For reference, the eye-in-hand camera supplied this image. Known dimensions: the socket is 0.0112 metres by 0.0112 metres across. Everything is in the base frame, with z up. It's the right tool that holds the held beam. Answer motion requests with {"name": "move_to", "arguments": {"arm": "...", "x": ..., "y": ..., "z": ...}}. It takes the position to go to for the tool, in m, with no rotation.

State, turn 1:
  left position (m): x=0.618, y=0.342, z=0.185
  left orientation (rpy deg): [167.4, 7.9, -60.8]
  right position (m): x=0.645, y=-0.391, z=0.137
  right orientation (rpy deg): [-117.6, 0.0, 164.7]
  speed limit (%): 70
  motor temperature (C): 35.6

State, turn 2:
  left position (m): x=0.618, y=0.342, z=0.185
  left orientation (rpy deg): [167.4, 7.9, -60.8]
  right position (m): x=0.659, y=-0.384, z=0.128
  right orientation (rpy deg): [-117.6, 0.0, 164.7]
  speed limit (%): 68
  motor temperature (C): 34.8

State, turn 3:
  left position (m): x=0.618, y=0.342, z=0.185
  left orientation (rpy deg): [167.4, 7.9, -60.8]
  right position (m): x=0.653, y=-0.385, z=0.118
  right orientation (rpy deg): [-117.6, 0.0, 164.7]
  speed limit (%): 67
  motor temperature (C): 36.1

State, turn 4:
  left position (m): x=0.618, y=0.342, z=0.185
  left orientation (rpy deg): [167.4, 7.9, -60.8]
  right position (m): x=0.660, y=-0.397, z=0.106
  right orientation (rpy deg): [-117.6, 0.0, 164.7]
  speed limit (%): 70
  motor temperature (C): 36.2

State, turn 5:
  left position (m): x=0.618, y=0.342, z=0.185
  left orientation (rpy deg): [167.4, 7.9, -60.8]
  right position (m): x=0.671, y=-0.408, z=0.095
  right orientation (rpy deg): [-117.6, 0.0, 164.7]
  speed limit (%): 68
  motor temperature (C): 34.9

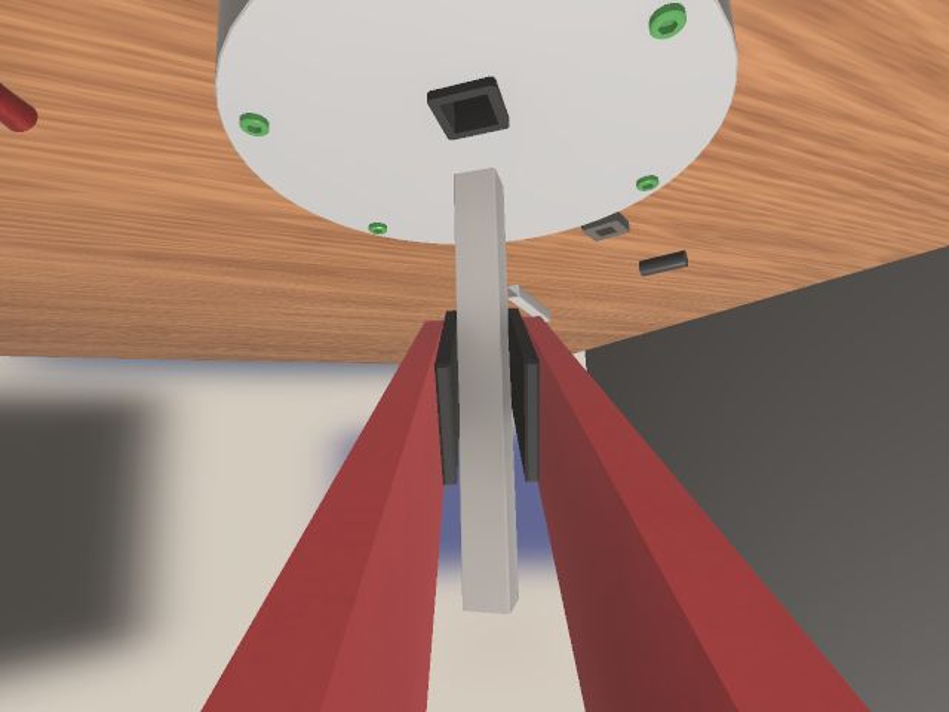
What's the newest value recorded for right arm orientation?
[-117.6, 0.0, 164.7]

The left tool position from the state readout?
x=0.618, y=0.342, z=0.185
